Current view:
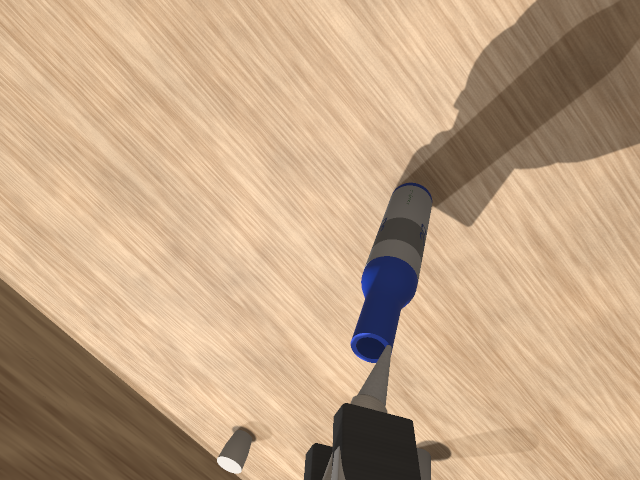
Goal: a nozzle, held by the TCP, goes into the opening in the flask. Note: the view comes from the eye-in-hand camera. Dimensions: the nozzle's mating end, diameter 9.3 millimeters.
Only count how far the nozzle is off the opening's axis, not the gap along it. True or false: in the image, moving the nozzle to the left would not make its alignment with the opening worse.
True

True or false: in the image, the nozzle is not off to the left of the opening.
True

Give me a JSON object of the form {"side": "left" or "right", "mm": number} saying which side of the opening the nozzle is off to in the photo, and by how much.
{"side": "right", "mm": 6}

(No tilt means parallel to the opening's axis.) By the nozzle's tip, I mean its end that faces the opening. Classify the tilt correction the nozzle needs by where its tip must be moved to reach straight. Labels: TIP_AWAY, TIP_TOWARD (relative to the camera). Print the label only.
TIP_AWAY

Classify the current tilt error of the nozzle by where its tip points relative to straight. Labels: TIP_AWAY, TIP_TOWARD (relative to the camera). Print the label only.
TIP_TOWARD

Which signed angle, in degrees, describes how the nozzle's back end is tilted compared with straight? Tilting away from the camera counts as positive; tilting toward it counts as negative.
+6.9°

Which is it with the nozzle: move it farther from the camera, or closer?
Move it farther from the camera, 4 mm.

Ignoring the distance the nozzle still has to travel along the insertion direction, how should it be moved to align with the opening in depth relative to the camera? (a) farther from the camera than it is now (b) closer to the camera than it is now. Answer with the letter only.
a

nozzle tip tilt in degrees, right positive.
4.2

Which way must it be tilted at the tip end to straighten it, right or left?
left

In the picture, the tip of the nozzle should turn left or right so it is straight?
left
